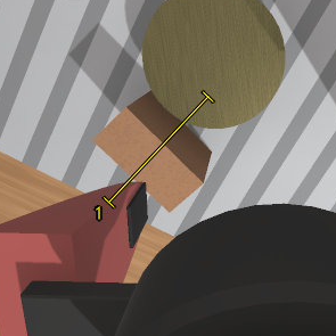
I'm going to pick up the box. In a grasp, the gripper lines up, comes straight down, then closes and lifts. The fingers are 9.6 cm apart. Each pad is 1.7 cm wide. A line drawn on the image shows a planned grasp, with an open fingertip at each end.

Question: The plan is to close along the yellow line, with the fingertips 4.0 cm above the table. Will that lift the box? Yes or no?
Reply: Yes
